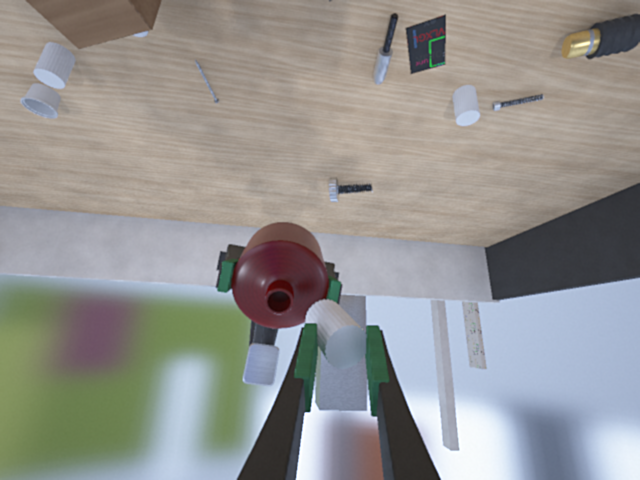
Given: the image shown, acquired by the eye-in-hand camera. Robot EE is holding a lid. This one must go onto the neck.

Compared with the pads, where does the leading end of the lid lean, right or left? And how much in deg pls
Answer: 23° left
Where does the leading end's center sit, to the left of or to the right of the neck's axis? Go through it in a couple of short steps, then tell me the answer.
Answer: Leading end at (324, 317), neck at (279, 301)
Gap along the axis ≈ 4.4 mm
Pushed straight on, it lands at (323, 313)
Its miss has a component of 43.6 px right
Scale that way ≈ 1.77 px/mm
Offset = 43.6 / 1.77 = 24.6 mm
Final answer: right
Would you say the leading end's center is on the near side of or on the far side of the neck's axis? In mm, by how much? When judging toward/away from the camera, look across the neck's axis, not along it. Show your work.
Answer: Leading end at (324, 317), neck at (279, 301)
Gap along the axis ≈ 4.4 mm
Pushed straight on, it lands at (323, 313)
Its miss has a component of 14.3 px to the far side
Scale that way ≈ 1.57 px/mm
Offset = 14.3 / 1.57 = 9.1 mm
Final answer: 9.1 mm to the far side
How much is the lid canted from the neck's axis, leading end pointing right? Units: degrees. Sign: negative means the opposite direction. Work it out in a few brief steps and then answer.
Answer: Leading end at (324, 317)
30 mm back along its center line: (345, 345)
If it were straight, that would be at (330, 352)
The difference has a component of 15.7 px right
At about 2.15 px/mm, that's 15.7 / 2.15 = 7.3 mm
Its rear end leans asin(7.3 / 30) = 14° that way, so its leading end points left
Final answer: -14
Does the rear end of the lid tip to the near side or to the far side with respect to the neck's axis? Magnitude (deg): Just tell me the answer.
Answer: 6° to the near side
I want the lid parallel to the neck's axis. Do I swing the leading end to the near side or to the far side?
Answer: near side
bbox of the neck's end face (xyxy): [264, 288, 293, 314]
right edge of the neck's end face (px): (293, 301)
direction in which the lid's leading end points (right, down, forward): [-0.32, -0.17, 0.93]
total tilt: 15°
